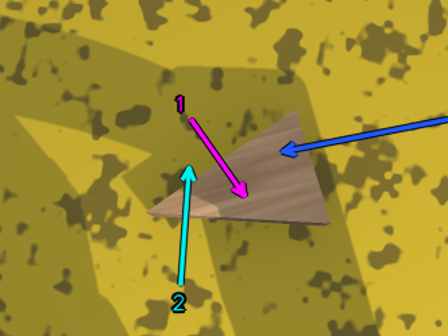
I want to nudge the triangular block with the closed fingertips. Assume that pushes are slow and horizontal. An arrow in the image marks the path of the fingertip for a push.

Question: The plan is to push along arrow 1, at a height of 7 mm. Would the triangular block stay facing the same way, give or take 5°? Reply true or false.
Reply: false

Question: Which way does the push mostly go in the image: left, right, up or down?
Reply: down
